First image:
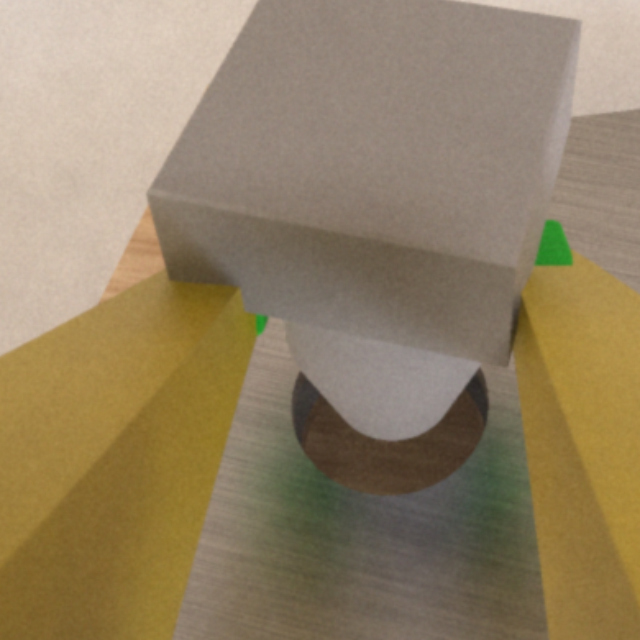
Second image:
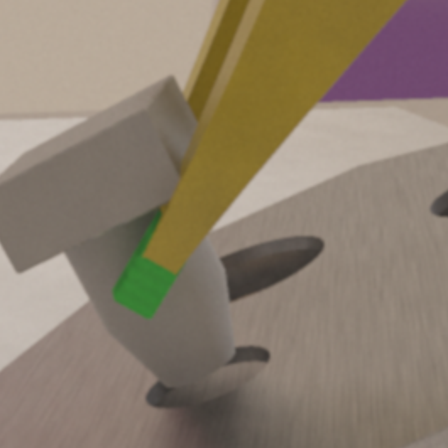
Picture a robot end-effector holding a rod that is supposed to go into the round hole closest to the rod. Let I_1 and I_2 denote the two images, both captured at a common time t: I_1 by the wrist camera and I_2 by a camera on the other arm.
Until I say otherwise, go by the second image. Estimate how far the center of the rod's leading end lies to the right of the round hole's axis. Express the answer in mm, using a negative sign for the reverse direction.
-1
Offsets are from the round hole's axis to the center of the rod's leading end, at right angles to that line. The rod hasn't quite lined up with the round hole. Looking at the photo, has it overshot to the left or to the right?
It has overshot to the left.
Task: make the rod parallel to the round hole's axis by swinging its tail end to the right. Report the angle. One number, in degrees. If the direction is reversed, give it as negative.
6
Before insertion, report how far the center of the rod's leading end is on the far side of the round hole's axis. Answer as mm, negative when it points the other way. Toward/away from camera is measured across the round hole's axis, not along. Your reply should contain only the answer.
1
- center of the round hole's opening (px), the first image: [389, 400]
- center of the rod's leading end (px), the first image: [393, 387]
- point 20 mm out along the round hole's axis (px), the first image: [383, 333]
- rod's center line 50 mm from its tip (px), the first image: [381, 150]
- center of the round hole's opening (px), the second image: [207, 376]
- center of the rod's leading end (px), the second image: [199, 366]
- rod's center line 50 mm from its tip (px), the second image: [95, 168]
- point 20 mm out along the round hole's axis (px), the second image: [175, 296]
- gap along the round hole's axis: 3 mm
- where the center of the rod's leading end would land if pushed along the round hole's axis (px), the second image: [203, 376]
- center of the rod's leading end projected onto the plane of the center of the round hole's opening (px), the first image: [393, 396]
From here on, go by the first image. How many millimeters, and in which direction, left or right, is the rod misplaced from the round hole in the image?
1 mm, right
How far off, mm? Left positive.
-1 mm
